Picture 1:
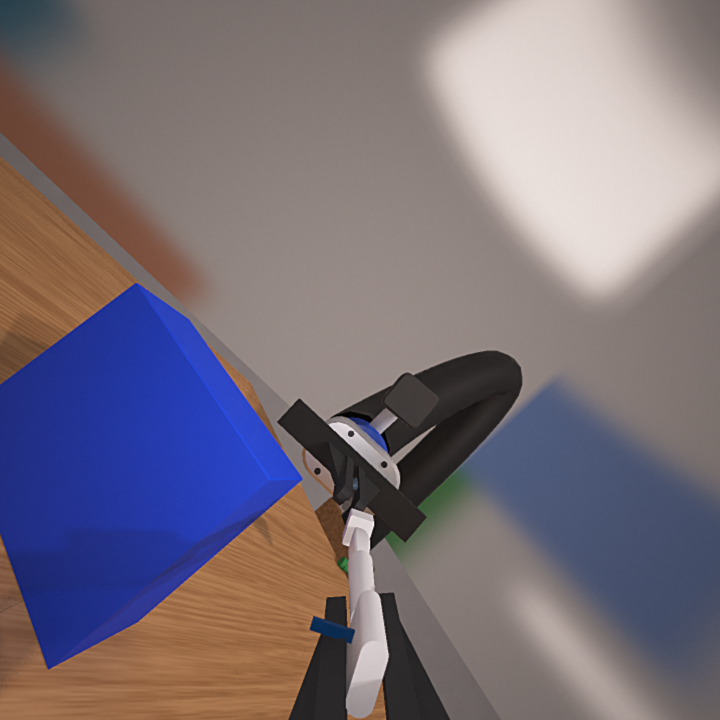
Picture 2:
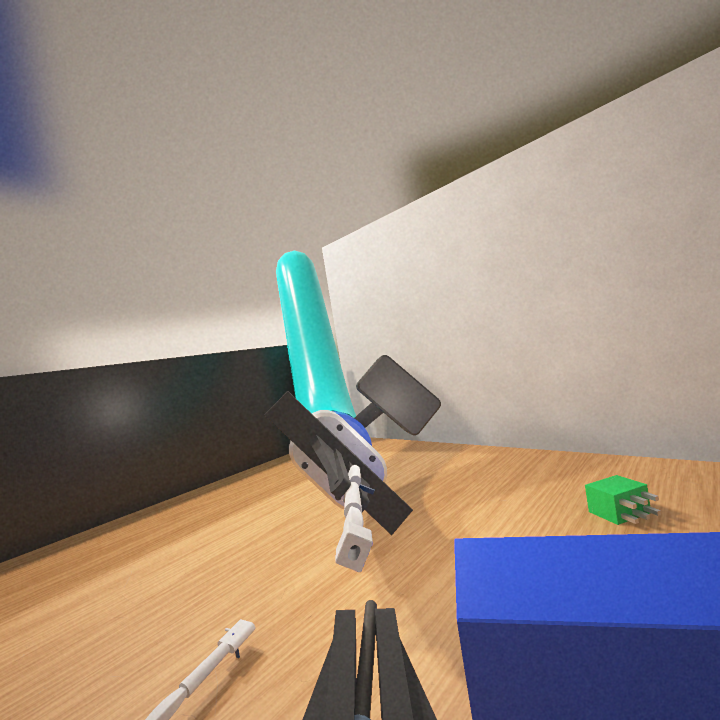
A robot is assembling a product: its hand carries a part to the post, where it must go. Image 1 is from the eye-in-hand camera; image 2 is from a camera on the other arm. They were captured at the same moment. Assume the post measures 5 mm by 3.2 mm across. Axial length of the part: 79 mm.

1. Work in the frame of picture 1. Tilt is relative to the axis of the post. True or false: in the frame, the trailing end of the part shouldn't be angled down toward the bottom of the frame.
True
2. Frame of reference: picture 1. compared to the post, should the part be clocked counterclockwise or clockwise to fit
clockwise
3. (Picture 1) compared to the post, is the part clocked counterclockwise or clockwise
counterclockwise
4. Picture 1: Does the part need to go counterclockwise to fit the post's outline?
No
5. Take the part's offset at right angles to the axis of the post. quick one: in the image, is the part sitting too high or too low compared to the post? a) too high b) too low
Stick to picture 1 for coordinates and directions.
b
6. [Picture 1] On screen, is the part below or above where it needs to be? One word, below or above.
below
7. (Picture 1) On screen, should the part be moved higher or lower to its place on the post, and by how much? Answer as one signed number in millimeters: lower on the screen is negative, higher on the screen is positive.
+3 mm
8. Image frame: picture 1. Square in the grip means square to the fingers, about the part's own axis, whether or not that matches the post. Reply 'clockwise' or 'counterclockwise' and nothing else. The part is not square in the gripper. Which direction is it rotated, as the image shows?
clockwise
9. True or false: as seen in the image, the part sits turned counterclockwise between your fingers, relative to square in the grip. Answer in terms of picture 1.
False
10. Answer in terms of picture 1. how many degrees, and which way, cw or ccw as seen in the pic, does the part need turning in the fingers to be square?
21° ccw
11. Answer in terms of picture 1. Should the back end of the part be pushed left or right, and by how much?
Left, 5°
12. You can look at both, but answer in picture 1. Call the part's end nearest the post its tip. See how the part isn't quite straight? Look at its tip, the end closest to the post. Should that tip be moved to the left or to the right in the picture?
Right
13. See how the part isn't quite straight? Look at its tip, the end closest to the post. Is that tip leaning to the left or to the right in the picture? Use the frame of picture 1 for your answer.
Left
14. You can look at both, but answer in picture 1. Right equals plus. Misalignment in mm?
7 mm
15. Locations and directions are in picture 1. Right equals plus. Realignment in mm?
-7 mm
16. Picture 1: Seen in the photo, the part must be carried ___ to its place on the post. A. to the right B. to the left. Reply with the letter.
B
